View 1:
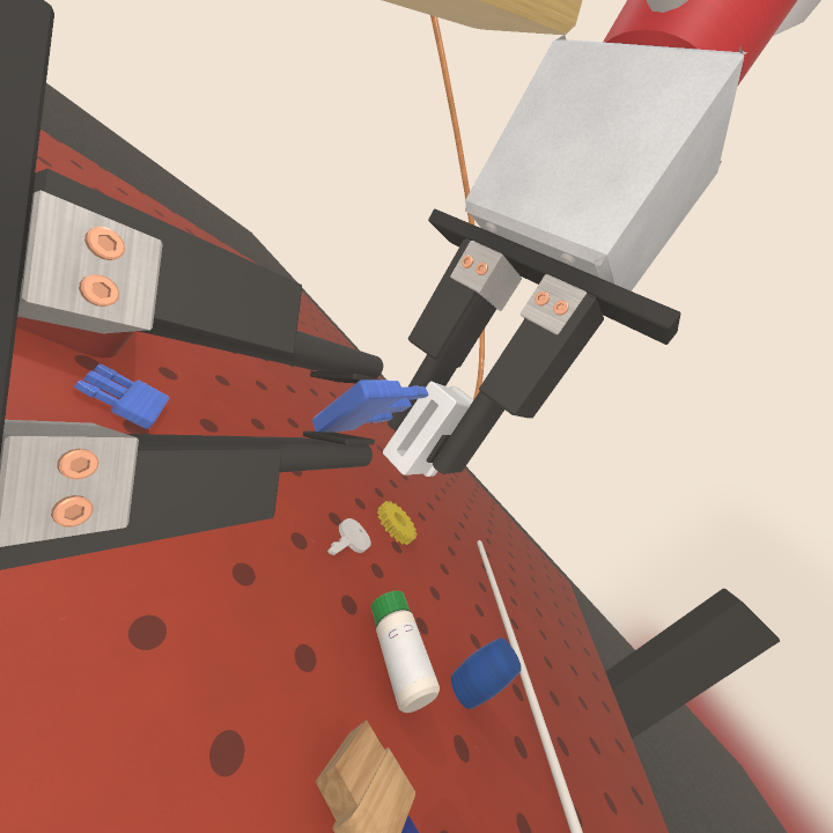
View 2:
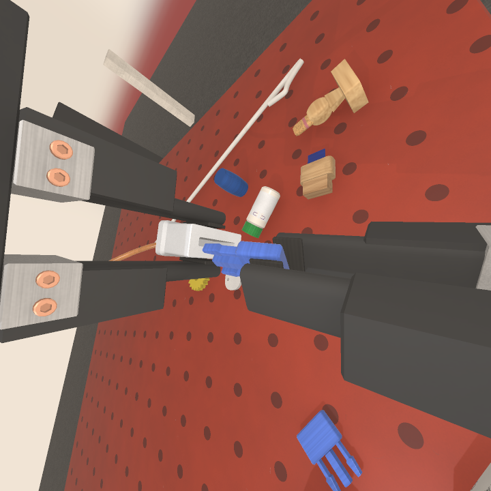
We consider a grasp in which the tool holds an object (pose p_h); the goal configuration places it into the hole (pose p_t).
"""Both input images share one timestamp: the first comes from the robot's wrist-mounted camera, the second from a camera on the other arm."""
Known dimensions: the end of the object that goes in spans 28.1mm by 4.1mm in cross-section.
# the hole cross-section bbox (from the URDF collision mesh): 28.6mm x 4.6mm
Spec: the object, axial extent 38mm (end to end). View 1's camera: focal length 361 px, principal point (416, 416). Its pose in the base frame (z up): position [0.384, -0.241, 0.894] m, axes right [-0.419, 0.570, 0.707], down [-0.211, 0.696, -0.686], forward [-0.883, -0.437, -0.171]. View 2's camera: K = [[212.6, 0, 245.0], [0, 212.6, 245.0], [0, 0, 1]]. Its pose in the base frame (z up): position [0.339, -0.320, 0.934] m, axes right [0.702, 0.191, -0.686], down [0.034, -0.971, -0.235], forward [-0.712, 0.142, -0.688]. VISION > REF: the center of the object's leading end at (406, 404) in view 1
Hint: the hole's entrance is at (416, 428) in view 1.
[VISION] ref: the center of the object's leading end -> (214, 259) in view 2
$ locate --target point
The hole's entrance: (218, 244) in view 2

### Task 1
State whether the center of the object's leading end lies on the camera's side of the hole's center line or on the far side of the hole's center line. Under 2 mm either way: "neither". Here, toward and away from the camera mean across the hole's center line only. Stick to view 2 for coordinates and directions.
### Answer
Camera's side
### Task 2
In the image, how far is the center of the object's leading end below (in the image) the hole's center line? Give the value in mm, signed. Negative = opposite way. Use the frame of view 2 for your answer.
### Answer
8
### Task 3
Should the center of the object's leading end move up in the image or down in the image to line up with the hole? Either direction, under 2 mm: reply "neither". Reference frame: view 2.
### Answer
Up
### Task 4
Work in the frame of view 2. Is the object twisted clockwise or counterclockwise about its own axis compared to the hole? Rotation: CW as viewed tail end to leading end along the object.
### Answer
Clockwise
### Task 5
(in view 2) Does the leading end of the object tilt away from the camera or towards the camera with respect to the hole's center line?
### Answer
Towards
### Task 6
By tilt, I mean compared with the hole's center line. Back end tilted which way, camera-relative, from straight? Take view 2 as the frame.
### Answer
Away from the camera.
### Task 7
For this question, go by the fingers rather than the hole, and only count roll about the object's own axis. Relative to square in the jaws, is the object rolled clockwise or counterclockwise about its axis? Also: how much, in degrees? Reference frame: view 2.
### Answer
30° counterclockwise
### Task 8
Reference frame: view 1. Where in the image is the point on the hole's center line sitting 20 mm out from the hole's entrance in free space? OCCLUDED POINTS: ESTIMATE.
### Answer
(389, 425)
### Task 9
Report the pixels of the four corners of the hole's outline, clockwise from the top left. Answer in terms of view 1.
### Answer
(431, 398), (439, 405), (402, 457), (395, 450)
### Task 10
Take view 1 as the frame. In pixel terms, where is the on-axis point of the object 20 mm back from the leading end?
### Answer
(372, 406)
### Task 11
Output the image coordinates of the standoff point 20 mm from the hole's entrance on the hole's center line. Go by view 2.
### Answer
(247, 247)
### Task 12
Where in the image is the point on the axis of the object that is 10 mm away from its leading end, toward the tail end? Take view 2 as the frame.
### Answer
(232, 262)
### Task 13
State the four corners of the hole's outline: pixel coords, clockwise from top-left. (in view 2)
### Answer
(199, 236), (235, 242), (234, 250), (198, 245)
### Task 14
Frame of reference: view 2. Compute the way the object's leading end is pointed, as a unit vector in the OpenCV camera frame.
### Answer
[-0.91, -0.09, 0.42]
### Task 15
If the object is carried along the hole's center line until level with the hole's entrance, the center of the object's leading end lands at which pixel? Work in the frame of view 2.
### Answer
(208, 258)
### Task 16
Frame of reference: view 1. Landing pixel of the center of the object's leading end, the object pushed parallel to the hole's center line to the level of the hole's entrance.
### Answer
(412, 405)
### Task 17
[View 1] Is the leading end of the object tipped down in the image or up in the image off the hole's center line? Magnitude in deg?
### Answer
10° up
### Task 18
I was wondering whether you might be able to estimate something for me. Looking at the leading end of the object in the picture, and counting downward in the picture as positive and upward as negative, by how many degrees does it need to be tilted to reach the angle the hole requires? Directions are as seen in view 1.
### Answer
+10°
